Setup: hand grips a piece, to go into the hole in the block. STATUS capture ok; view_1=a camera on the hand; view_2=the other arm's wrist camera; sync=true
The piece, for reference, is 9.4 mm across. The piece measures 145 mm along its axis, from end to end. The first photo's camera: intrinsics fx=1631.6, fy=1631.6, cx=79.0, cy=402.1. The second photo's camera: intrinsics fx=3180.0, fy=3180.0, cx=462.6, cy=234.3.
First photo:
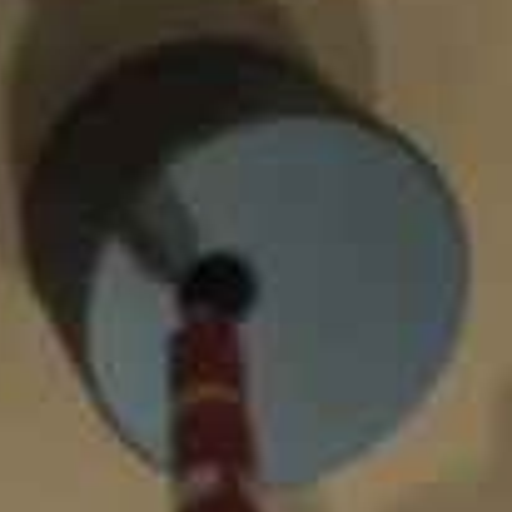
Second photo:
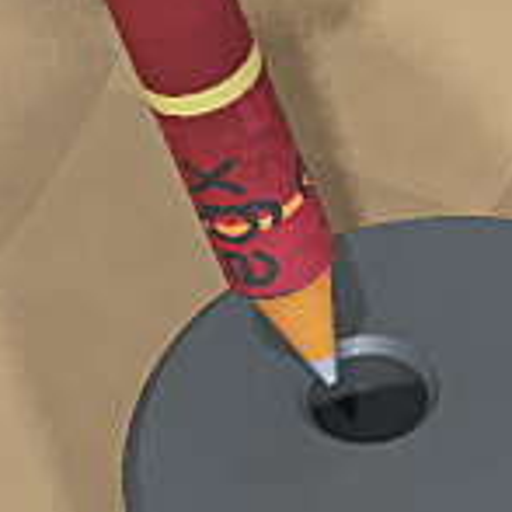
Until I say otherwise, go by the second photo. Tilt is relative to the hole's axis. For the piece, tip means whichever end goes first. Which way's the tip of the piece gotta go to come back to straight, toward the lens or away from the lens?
Away
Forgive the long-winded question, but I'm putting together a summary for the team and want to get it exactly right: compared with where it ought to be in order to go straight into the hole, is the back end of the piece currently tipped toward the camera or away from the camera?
Away
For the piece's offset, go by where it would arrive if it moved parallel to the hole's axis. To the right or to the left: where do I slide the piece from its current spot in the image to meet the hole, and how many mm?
To the right, 3.0 mm
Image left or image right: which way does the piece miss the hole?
Image left
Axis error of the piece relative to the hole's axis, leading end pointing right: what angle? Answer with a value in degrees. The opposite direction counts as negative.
14
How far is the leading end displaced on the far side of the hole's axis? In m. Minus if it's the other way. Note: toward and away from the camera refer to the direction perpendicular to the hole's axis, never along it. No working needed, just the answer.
-0.0001
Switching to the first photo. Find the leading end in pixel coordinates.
(200,306)
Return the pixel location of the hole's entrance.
(217,291)
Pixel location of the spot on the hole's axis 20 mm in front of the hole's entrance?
(266,351)
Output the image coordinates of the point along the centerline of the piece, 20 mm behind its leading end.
(205,371)
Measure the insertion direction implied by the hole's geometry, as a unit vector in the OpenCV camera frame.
[-0.22, -0.42, 0.88]
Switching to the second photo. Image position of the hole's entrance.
(367,389)
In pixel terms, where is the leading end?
(330,380)
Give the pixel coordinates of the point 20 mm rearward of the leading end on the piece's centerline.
(258,207)
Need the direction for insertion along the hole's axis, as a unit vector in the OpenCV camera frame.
[0.02, 0.70, 0.72]
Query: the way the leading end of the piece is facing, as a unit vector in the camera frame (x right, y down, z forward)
[0.26, 0.72, 0.65]
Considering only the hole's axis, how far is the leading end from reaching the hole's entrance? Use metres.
0.0016 m
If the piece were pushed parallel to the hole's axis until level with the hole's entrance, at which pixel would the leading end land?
(331,392)
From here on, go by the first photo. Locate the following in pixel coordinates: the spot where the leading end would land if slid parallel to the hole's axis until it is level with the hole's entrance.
(196,301)
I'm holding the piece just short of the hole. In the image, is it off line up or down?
down
